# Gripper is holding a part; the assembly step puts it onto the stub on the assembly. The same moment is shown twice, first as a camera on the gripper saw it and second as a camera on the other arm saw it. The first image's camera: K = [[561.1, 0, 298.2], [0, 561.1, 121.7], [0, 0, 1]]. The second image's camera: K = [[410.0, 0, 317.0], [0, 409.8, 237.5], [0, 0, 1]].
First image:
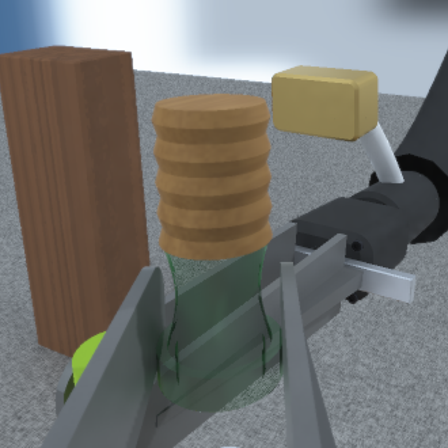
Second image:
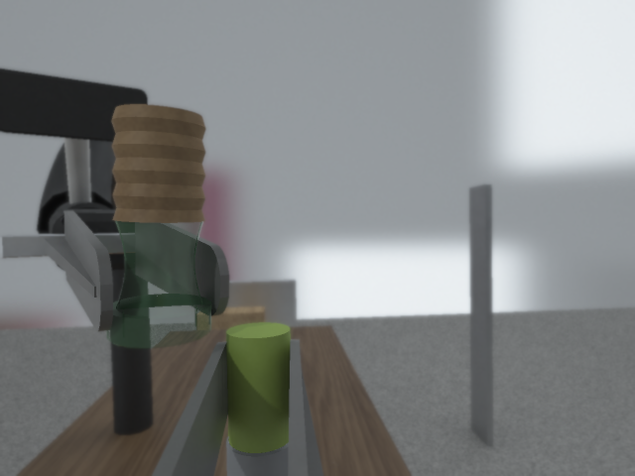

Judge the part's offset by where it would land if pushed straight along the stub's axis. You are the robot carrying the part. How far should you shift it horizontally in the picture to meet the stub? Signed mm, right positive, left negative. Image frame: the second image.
+29 mm
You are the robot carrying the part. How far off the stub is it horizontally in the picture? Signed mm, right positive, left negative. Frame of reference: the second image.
-29 mm
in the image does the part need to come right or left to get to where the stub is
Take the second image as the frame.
right
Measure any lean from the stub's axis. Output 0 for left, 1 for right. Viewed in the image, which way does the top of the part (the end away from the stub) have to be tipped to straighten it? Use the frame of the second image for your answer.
0
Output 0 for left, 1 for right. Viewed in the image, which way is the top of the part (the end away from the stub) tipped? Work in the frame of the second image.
1
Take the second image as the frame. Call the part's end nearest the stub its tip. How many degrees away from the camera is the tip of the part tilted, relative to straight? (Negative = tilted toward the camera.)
4.3°
